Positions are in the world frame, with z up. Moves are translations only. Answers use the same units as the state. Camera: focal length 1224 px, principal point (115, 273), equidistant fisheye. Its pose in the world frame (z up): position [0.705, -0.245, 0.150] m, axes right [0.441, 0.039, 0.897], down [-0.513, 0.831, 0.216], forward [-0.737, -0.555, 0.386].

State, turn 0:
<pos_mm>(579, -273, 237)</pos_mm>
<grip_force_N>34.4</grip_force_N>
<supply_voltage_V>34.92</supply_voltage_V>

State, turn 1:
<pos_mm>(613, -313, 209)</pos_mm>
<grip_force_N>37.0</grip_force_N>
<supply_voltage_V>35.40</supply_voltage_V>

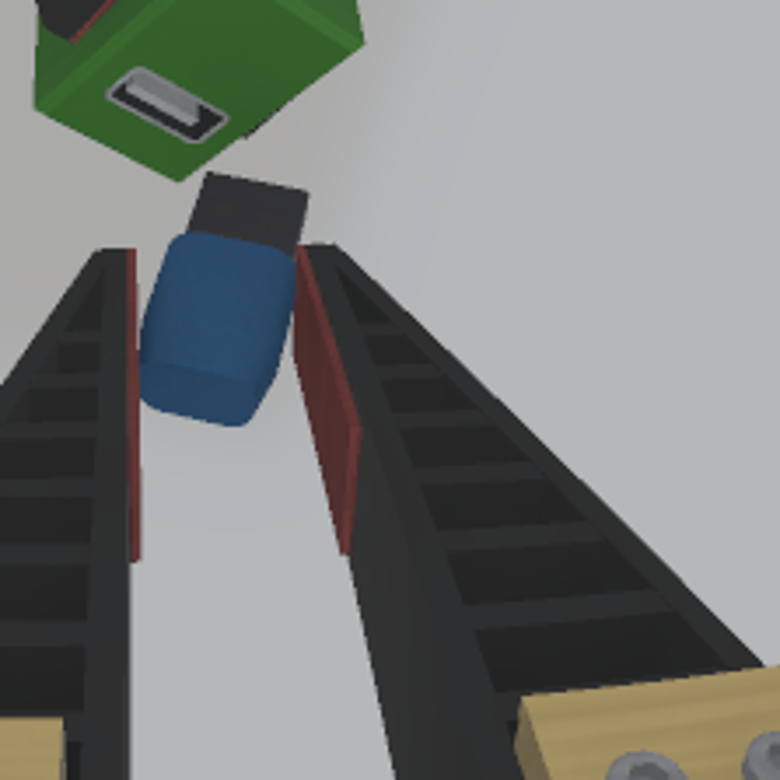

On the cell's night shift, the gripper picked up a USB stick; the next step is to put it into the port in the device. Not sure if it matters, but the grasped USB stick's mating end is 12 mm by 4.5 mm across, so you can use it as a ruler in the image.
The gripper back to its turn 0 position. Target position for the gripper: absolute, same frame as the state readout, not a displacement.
(579, -273, 237)
